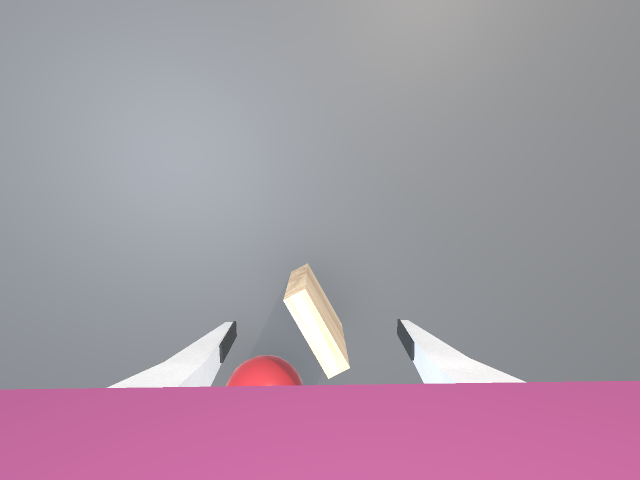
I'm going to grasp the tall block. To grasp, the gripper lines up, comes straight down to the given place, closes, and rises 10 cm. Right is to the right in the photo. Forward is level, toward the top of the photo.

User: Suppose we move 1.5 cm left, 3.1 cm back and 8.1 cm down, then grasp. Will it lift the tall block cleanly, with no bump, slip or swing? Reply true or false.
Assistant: true
